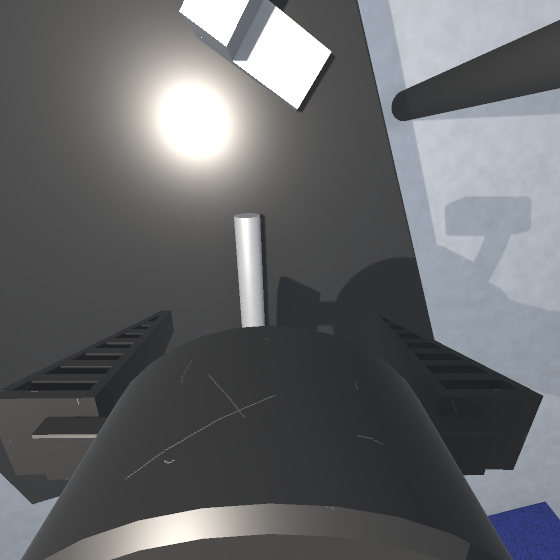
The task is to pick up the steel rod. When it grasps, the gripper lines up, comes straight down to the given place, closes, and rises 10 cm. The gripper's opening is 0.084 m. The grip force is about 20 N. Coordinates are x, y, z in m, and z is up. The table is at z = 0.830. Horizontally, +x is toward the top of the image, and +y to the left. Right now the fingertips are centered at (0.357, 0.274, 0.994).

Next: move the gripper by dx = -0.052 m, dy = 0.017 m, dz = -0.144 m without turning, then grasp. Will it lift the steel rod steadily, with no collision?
No

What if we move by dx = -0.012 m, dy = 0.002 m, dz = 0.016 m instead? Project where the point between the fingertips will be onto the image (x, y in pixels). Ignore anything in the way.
(265, 368)

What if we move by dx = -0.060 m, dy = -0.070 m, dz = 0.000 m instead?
(411, 423)

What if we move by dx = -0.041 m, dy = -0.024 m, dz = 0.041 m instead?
(337, 474)

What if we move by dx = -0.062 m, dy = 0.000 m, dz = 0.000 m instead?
(272, 429)

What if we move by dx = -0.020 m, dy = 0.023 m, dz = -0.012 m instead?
(223, 346)

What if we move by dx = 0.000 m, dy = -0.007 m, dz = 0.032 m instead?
(292, 366)

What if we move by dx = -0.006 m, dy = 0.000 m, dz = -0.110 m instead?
(271, 256)

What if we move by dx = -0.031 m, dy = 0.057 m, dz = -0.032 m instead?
(168, 342)
